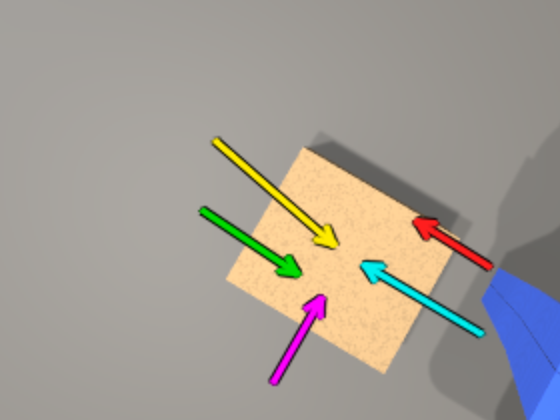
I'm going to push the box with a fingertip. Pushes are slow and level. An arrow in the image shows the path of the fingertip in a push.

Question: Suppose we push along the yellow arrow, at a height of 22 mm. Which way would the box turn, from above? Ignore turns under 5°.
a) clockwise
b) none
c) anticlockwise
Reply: b
